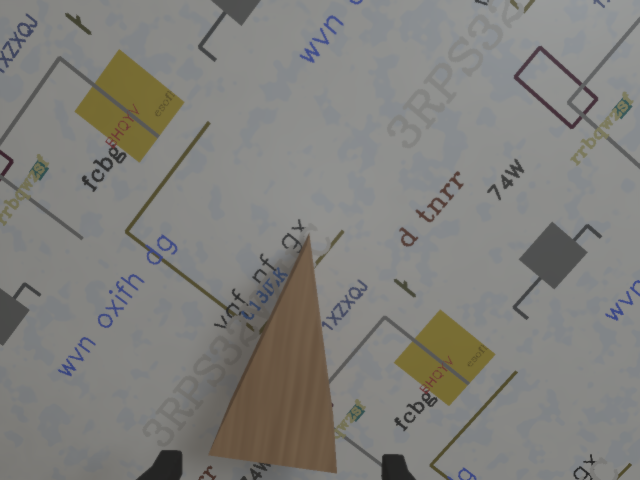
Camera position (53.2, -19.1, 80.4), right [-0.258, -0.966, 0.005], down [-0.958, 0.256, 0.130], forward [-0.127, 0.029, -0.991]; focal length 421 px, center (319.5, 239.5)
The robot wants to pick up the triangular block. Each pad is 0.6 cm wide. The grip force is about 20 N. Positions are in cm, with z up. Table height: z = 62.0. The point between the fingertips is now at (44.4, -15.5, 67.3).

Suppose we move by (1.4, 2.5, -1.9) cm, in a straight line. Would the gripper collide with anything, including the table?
Yes.

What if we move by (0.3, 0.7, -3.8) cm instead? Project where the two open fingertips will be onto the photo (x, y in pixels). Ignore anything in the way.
(193, 401) and (351, 403)

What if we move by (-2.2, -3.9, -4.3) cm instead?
(312, 421) and (463, 424)
